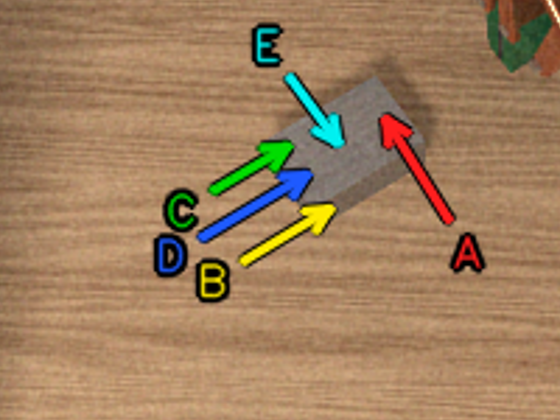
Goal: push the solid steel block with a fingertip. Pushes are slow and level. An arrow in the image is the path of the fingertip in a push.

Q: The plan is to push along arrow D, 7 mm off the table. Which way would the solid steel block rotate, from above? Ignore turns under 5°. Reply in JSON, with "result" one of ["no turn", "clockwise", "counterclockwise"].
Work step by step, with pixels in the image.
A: The push goes from (202, 237) to (306, 174).
In the image, it goes mostly right.
The center of mass is at (345, 152).
The push's line passes through the center of mass.
Pushing right, through the center of mass, slides it with almost no turn.
Answer: {"result": "no turn"}
